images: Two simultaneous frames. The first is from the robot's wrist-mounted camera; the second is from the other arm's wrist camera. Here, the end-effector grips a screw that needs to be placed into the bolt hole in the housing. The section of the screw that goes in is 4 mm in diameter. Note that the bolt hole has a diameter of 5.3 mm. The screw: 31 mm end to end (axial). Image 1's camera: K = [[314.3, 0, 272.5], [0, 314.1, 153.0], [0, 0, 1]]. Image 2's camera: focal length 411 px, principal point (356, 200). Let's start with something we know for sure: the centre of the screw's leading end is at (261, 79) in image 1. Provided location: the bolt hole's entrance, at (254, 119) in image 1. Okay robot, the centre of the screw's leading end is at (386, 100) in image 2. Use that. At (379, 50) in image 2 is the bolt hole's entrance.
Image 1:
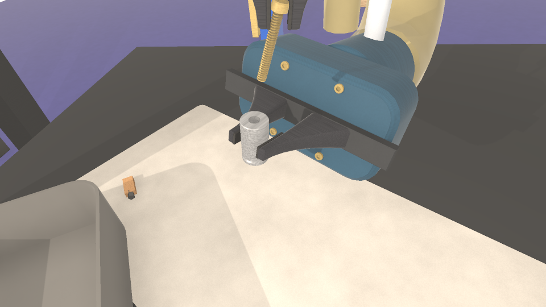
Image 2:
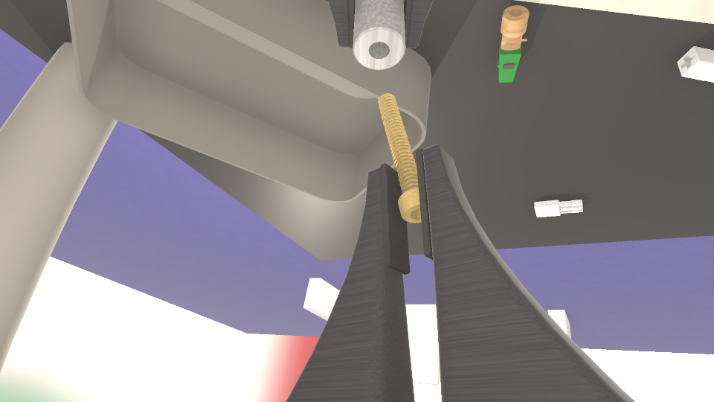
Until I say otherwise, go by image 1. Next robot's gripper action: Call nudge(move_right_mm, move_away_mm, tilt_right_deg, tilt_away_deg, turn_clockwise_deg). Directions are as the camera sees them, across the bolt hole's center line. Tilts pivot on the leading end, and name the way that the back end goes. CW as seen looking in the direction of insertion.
nudge(-3.3, -1.7, -13, 0, 0)
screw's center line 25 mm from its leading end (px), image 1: (276, 18)
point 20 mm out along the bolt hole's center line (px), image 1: (253, 81)
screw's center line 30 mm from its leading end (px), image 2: (417, 207)
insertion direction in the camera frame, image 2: [0.03, -0.87, 0.49]
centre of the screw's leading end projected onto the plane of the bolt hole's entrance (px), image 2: (385, 39)
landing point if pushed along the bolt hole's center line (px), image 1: (261, 117)
